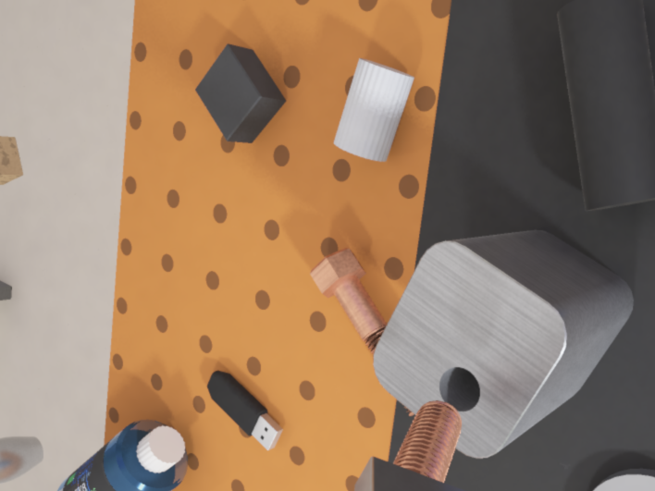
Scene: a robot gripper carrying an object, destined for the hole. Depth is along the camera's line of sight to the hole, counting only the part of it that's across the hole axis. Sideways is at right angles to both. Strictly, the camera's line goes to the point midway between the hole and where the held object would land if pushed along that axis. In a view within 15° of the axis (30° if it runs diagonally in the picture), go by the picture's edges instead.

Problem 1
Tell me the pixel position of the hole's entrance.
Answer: (459, 389)
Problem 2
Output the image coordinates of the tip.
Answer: (439, 420)
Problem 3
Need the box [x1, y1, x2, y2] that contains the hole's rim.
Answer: [439, 367, 480, 411]
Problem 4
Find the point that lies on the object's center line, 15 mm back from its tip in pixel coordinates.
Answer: (426, 451)
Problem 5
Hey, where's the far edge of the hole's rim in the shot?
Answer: (442, 398)
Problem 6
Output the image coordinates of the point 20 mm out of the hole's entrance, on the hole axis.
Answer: (423, 407)
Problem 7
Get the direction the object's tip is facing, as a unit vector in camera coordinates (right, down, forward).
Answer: [0.27, -0.34, 0.90]
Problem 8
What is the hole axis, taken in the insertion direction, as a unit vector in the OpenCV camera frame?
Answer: [0.56, -0.14, 0.82]
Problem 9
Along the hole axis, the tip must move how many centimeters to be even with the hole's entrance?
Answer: 1.8 cm
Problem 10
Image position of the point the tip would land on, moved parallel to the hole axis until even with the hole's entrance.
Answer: (471, 402)
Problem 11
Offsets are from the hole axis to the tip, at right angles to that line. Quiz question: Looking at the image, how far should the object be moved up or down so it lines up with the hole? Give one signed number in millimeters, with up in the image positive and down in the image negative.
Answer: +5 mm
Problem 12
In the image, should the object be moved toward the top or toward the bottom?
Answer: Top
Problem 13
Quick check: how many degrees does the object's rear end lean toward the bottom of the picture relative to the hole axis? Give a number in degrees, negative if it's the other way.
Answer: 18.5
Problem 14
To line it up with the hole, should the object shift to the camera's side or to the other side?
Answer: the other side
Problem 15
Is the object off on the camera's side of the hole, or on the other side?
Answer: the camera's side
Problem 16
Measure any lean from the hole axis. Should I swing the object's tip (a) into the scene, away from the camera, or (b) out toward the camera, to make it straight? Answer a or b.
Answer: b
